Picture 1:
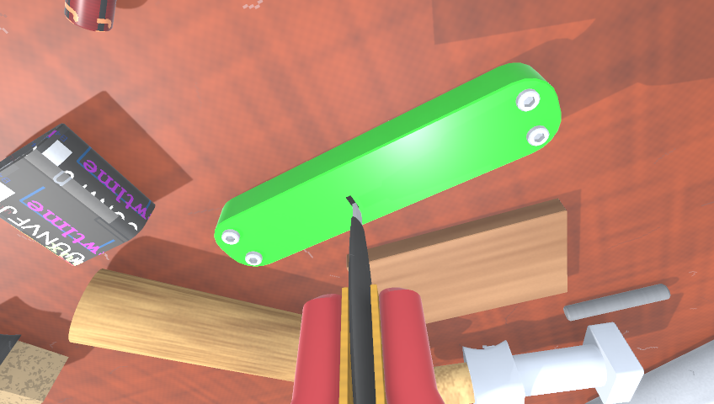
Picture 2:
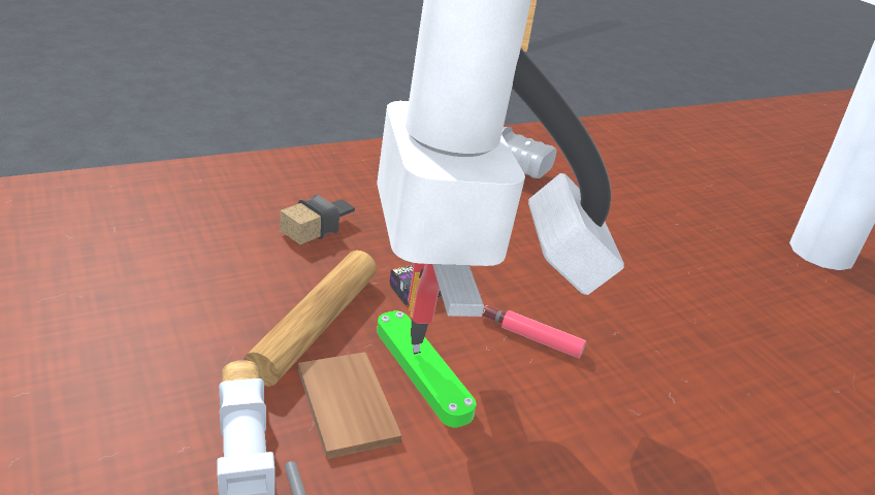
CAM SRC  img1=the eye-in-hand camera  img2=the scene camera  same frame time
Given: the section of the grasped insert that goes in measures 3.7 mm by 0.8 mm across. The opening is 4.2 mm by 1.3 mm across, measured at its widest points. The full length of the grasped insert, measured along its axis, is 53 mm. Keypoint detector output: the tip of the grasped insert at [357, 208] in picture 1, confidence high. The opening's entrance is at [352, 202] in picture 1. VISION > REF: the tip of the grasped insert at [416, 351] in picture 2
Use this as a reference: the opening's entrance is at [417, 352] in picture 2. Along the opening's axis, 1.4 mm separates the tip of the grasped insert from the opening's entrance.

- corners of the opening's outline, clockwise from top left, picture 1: [345, 197], [350, 195], [359, 207], [354, 209]
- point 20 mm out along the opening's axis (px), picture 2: [421, 323]
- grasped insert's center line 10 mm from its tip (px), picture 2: [417, 337]
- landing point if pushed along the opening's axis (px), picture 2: [415, 353]
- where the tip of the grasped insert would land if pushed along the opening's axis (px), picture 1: [356, 204]
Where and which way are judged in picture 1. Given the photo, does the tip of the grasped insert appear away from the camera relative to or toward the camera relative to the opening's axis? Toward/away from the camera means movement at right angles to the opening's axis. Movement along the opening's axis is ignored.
away
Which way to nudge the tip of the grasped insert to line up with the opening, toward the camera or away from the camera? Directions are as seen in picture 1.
toward
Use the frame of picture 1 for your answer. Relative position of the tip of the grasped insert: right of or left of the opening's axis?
right
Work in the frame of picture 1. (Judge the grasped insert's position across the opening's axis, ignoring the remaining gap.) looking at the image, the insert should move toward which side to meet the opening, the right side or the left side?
the left side
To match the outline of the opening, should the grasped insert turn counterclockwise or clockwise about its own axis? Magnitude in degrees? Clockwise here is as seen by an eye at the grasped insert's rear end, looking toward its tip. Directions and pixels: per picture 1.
6.7° counterclockwise
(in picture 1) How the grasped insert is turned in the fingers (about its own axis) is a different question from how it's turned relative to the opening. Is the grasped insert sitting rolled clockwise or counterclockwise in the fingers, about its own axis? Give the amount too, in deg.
13.6° counterclockwise
